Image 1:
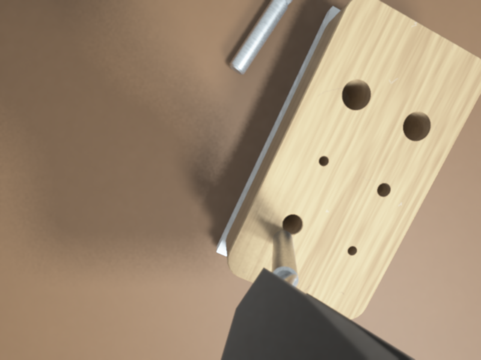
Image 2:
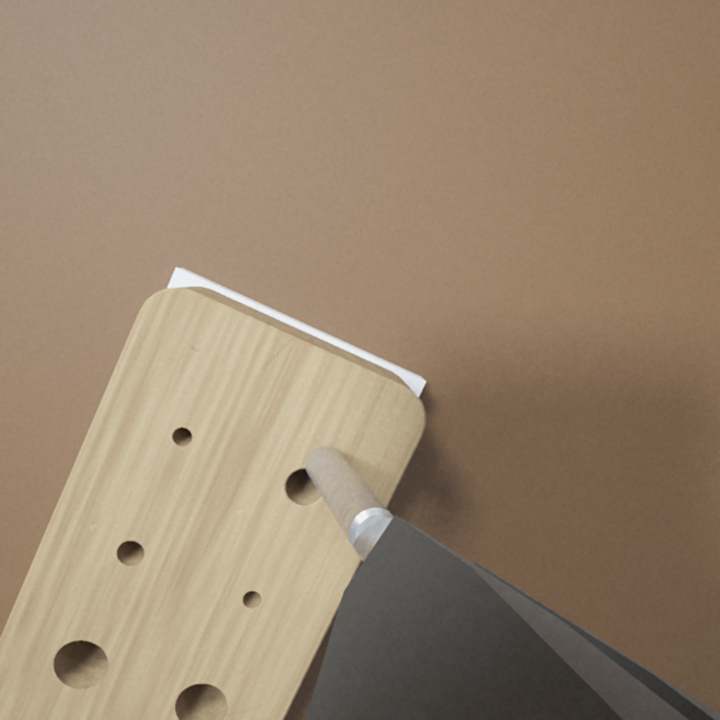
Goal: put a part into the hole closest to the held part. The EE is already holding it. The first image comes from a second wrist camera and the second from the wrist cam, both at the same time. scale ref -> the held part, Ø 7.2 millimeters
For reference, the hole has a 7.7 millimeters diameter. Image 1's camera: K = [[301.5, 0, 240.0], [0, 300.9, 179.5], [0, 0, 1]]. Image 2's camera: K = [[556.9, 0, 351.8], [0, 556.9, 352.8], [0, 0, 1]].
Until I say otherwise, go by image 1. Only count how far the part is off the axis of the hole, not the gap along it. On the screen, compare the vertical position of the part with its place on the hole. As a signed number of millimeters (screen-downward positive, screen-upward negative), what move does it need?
-5.3 mm
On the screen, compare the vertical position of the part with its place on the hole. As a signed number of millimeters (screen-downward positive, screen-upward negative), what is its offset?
+5.3 mm
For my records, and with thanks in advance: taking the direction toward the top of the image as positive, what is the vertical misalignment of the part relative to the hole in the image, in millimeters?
-5.3 mm
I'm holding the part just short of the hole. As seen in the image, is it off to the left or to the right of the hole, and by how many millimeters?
To the left, 3.7 mm
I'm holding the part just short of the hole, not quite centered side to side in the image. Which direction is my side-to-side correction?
Rightward.
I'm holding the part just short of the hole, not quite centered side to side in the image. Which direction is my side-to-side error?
Leftward.
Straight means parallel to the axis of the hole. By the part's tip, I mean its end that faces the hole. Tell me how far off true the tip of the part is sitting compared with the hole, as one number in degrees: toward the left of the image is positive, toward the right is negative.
-11.5°
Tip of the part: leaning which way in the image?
Right
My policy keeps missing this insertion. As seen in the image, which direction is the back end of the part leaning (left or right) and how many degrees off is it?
Left, 11.5 degrees
